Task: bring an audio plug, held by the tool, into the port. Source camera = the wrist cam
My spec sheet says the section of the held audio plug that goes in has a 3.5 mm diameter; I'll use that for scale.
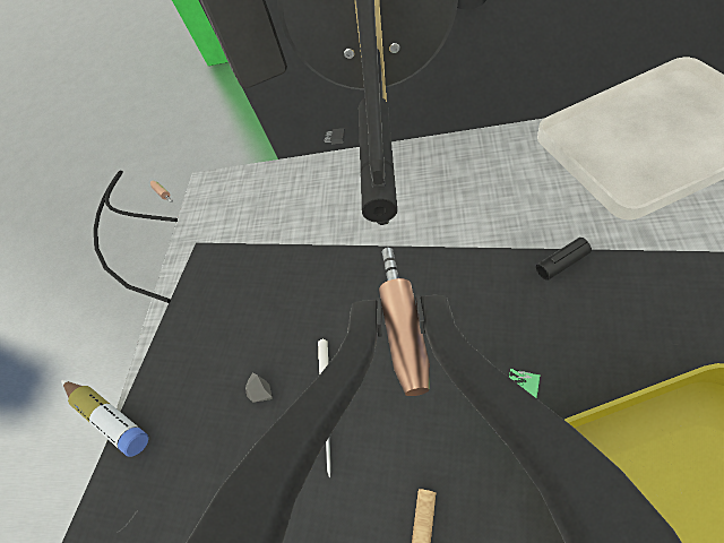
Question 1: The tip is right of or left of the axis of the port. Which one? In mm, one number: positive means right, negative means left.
1.5
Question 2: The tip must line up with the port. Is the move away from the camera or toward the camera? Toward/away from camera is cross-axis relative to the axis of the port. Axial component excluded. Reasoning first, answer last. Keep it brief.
Tip at (387, 249), port at (379, 211)
Gap along the axis ≈ 5.8 mm
Pushed straight in, it lands at (386, 235)
Its miss has a component of 24.6 px away from the camera
Scale that way ≈ 2.08 px/mm
Offset = 24.6 / 2.08 = 11.8 mm
So: Toward
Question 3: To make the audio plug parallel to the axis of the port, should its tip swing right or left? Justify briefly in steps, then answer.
Tip at (387, 249)
30 mm back along its center line: (405, 336)
If it were straight, that would be at (393, 337)
The difference has a component of 12.2 px right
At about 3.62 px/mm, that's 12.2 / 3.62 = 3.4 mm
Its back end leans asin(3.4 / 30) = 7° that way, so its tip points left
So: Right
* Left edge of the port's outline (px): (373, 211)
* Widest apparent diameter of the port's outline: 13 px
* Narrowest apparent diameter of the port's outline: 9 px
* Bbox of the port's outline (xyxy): [373, 206, 386, 215]
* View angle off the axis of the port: 49°
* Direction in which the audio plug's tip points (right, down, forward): [-0.14, -0.83, 0.53]
